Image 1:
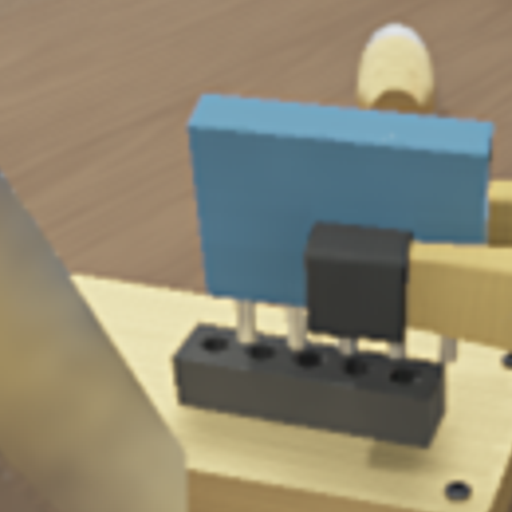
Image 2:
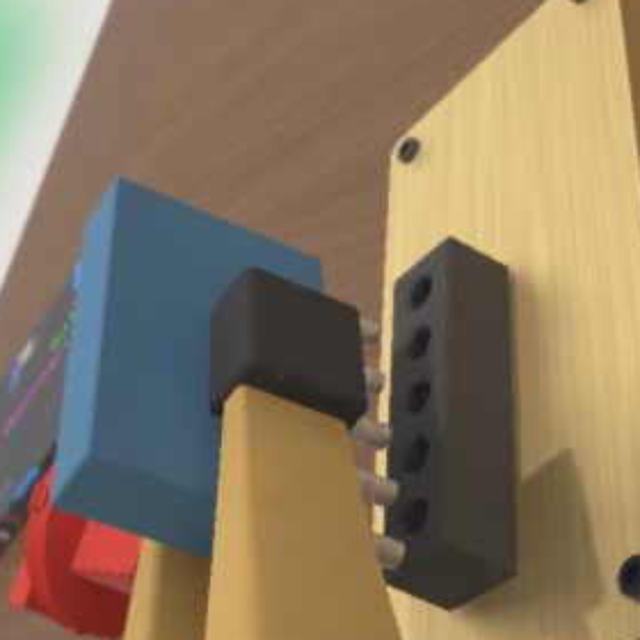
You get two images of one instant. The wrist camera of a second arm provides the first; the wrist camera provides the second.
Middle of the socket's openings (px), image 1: [309, 358]
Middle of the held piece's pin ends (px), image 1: [347, 348]
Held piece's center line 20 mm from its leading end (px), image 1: [345, 234]
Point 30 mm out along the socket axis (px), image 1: [297, 178]
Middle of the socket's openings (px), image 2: [415, 396]
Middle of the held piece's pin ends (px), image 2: [383, 437]
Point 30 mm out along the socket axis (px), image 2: [197, 290]
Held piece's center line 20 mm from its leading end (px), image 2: [228, 379]
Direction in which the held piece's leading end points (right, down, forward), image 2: [0.89, 0.36, 0.29]
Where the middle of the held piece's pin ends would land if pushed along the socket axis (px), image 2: [409, 449]
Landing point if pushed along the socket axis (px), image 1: [348, 367]
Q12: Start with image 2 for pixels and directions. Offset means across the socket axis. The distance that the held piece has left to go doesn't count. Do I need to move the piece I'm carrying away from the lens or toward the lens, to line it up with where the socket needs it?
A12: I need to move it away from the lens.
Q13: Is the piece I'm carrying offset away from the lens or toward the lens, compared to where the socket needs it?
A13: It's offset toward the lens.
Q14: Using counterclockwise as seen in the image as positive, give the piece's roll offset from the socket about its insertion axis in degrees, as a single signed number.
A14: 9
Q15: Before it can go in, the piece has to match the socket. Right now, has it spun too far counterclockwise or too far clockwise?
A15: counterclockwise
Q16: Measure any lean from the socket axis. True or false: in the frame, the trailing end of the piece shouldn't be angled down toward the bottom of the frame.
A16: True
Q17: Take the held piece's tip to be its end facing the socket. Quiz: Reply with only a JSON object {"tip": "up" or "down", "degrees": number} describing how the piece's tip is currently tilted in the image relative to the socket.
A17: {"tip": "up", "degrees": 4}
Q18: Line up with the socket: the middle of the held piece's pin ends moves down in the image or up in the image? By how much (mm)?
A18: 5.8 mm up
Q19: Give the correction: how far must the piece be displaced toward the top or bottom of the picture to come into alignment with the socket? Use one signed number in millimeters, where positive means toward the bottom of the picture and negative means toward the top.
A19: -5.8 mm
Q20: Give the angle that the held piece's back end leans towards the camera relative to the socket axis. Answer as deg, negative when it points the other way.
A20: -1
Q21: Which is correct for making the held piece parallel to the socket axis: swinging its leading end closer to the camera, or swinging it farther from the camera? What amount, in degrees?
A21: 1° farther
